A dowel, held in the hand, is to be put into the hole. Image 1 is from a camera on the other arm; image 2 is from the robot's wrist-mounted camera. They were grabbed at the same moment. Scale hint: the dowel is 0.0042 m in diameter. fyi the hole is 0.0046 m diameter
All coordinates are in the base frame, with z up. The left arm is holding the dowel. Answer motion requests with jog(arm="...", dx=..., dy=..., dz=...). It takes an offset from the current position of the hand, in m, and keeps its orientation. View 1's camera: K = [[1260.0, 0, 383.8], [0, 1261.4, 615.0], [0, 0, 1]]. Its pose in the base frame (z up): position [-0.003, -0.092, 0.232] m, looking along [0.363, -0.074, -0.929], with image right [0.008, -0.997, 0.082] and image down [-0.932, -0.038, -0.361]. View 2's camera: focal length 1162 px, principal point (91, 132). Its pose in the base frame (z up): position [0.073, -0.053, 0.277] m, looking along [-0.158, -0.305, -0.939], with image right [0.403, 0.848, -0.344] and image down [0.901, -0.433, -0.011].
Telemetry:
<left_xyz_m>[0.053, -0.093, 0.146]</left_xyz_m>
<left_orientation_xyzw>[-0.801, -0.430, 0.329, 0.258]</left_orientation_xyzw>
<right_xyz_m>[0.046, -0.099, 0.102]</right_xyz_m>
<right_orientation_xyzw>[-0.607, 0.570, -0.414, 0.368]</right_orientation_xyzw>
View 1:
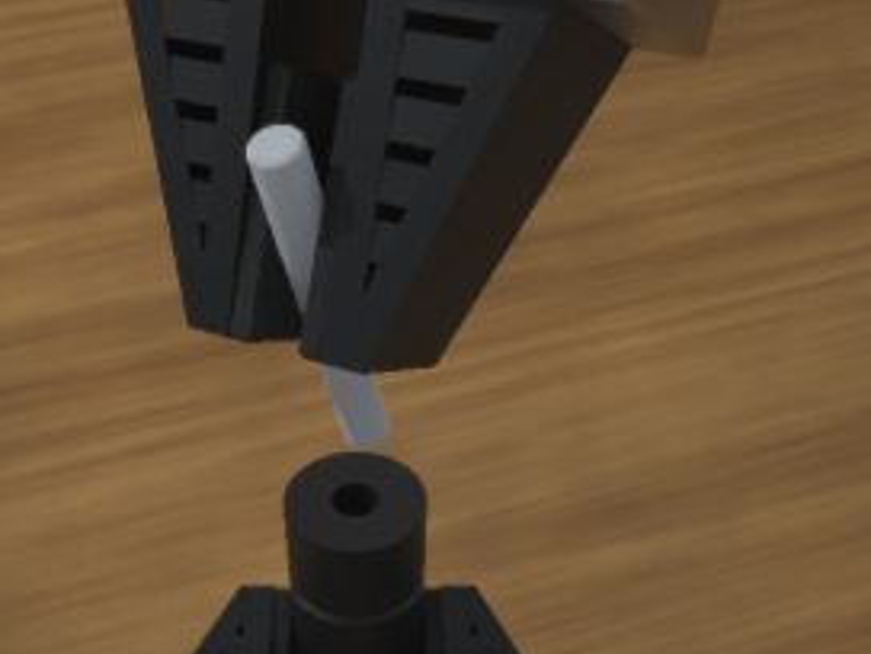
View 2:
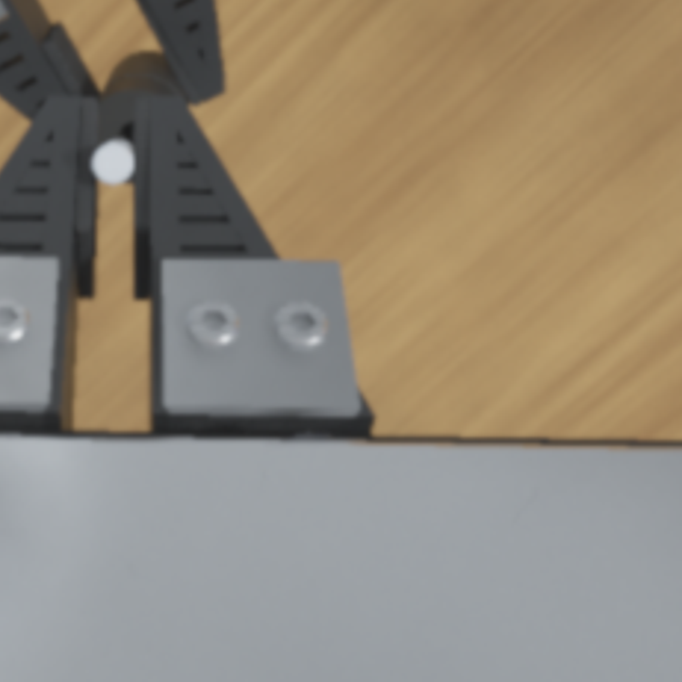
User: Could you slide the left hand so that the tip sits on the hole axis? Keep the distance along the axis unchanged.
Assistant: jog(arm="left", dx=0.001, dy=0.001, dz=0.000)

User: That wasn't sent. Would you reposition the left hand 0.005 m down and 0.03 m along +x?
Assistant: jog(arm="left", dx=0.030, dy=0.000, dz=-0.005)
